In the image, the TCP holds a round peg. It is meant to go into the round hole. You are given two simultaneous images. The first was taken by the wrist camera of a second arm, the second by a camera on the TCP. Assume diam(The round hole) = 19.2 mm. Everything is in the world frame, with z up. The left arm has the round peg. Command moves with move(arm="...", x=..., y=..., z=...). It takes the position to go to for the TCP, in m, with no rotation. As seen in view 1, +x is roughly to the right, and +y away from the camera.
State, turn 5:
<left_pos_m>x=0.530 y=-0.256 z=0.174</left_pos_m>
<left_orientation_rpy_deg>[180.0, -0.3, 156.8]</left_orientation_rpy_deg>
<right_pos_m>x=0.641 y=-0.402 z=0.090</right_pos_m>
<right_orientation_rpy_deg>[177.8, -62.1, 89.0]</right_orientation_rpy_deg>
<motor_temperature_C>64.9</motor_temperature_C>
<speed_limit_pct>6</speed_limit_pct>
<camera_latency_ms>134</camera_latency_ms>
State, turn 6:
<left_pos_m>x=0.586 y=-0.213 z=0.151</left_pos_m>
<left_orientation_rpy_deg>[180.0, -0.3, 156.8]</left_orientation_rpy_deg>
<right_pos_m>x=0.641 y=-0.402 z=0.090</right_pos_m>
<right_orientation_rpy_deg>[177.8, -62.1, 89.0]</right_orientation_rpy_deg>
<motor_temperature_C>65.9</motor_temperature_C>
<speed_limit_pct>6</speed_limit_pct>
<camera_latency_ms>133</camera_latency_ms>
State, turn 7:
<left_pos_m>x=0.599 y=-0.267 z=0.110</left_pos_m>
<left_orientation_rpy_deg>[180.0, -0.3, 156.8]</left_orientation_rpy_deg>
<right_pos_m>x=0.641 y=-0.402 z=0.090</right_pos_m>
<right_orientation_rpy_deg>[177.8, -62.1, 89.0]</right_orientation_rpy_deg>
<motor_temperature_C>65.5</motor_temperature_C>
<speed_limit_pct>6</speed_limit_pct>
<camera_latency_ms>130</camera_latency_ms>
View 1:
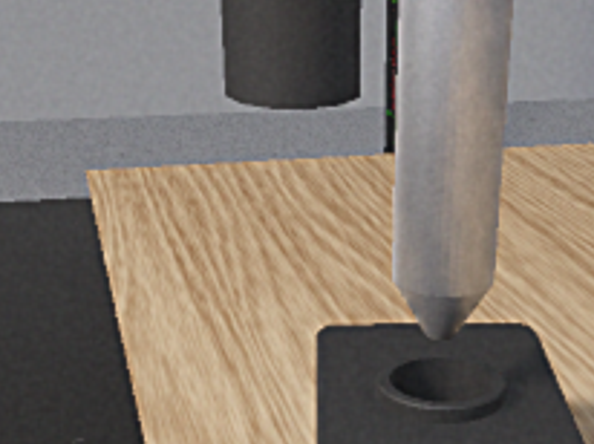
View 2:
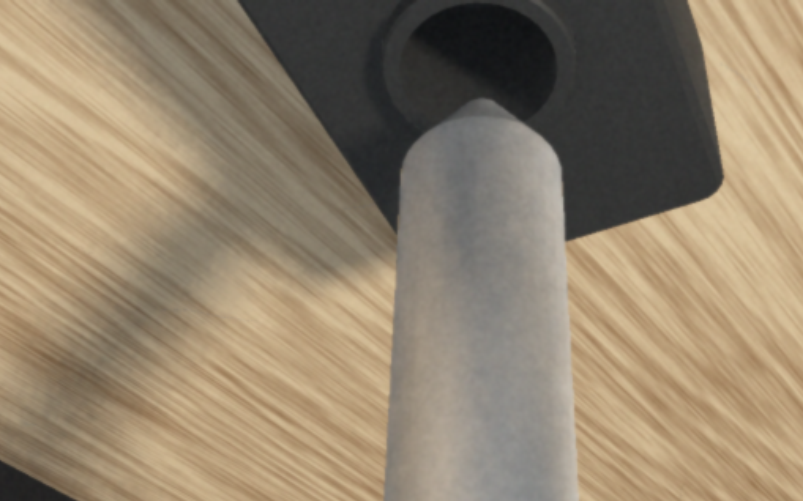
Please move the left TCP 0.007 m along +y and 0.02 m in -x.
move(arm="left", x=0.579, y=-0.260, z=0.110)
